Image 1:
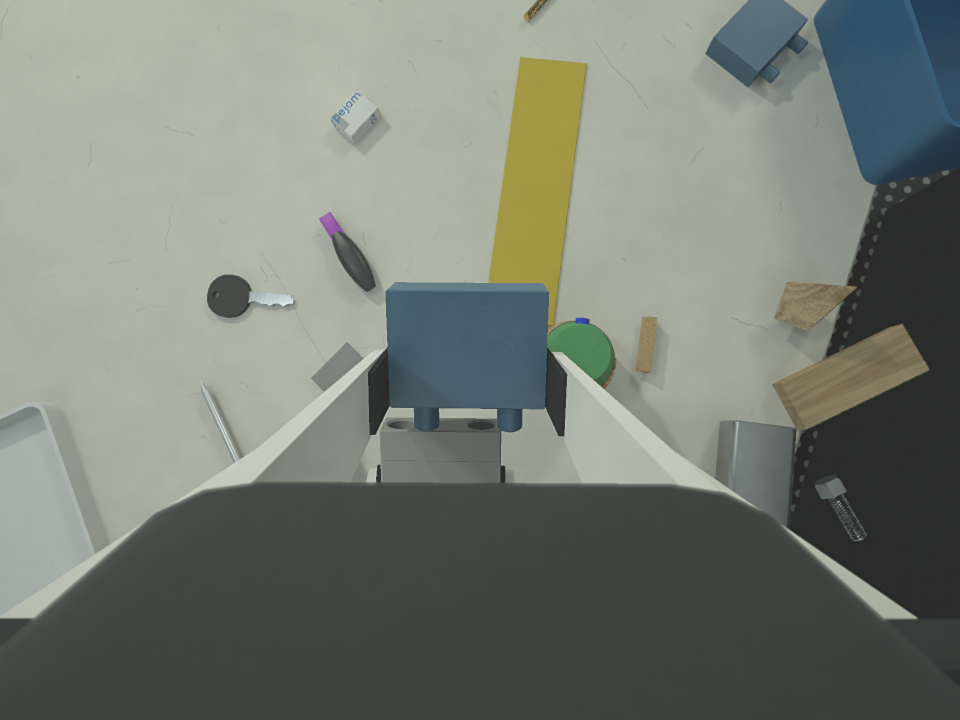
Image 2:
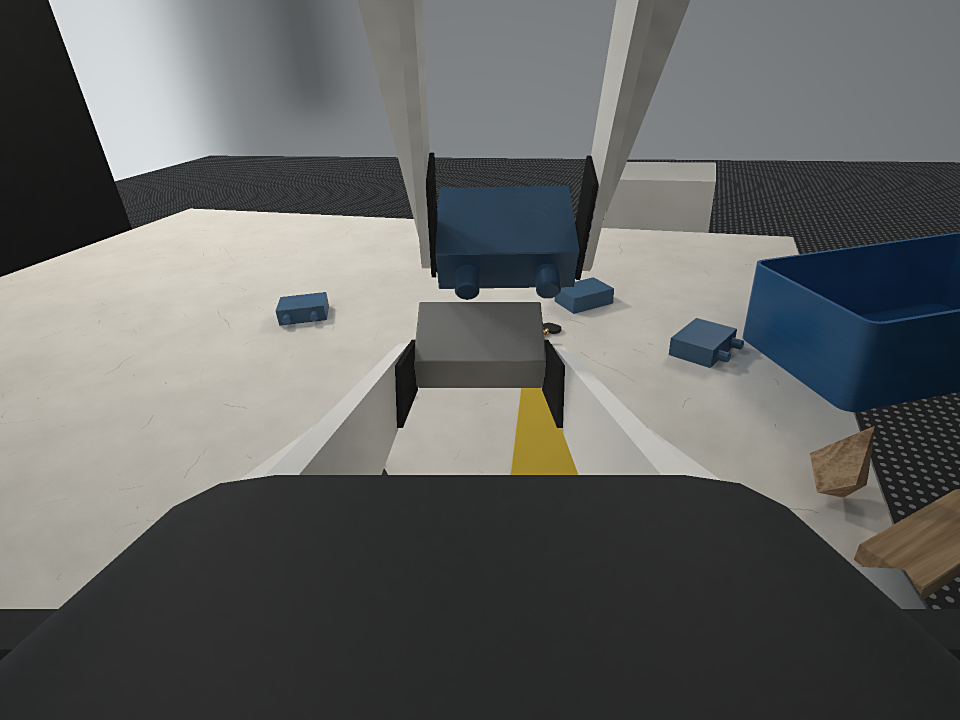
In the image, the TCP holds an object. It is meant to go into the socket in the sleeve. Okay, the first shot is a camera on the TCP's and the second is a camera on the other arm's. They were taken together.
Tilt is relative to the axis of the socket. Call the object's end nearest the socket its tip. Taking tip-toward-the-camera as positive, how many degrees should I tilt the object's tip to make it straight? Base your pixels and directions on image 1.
3 degrees

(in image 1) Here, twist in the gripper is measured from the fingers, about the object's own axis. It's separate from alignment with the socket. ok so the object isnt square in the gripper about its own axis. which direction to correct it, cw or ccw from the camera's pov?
ccw

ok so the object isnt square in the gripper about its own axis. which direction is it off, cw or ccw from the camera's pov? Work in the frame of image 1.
cw

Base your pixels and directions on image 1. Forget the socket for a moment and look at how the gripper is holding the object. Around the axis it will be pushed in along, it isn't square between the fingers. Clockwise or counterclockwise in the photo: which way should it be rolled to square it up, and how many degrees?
counterclockwise, 2 degrees

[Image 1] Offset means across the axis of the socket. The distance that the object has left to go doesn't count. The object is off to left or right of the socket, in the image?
Right

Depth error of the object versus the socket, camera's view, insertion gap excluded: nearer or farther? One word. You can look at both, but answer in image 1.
nearer

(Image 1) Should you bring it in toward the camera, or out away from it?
Out away from it
